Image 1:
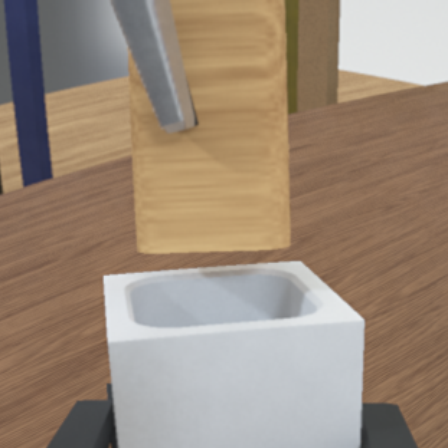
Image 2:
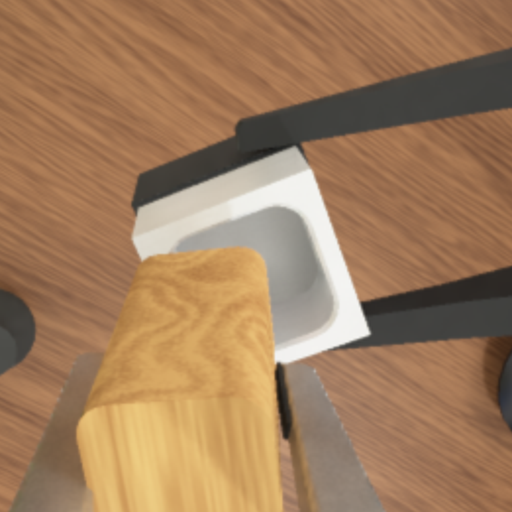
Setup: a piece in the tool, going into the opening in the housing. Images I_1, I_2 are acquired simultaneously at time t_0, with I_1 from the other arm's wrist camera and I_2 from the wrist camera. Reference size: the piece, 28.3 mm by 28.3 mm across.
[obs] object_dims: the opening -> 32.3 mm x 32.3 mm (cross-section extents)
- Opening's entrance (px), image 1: [219, 294]
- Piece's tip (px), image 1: [217, 241]
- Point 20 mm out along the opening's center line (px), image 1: [215, 187]
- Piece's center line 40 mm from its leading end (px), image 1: [210, 37]
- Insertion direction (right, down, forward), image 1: [0.01, 0.92, 0.40]
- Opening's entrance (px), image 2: [252, 287]
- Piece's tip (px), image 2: [205, 310]
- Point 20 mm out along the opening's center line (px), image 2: [260, 324]
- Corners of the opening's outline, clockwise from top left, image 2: [159, 249], [297, 197], [343, 323], [212, 369]
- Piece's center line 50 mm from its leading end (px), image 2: [186, 447]
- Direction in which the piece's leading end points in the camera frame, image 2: [0.12, -0.36, 0.92]
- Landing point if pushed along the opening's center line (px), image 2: [204, 297]
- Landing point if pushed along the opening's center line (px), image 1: [218, 278]

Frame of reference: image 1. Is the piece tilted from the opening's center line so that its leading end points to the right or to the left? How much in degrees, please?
Right, 1°

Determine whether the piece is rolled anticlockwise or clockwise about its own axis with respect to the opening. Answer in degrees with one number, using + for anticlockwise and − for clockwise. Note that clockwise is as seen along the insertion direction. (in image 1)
-14

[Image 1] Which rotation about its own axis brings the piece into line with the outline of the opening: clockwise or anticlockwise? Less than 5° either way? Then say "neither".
Anticlockwise

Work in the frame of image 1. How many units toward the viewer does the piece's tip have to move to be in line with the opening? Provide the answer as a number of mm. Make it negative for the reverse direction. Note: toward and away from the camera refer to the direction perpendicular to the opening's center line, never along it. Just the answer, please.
11.2

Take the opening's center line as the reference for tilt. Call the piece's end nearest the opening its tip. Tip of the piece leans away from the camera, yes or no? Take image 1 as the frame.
No

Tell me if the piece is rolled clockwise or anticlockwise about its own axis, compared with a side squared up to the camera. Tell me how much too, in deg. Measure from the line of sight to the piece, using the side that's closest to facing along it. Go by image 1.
Clockwise, 6°

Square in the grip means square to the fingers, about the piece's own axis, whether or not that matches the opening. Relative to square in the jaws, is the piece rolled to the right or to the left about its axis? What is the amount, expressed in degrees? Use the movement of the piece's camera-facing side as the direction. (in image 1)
Right, 12°

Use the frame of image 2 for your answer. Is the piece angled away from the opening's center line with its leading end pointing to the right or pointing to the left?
Right

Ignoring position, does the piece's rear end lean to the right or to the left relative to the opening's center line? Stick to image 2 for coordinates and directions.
Left
